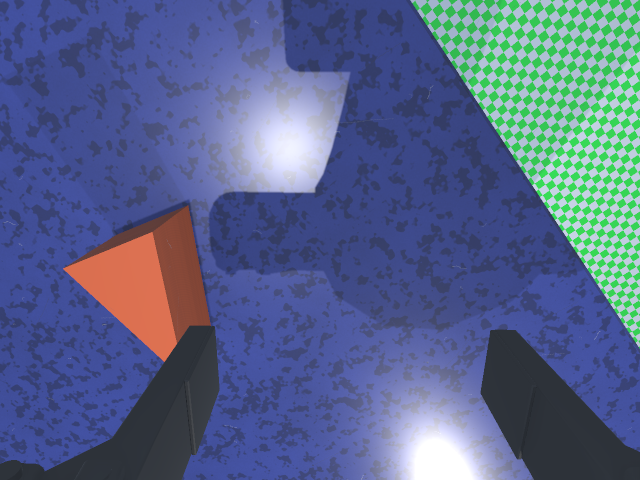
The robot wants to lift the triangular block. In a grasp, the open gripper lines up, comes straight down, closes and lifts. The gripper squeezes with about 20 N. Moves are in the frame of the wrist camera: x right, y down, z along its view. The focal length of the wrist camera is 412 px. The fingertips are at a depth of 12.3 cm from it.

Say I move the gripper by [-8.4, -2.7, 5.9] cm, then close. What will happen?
It's held firmly, and lifts cleanly.

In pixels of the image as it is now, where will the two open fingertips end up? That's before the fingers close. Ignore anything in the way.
[61, 259] and [242, 261]
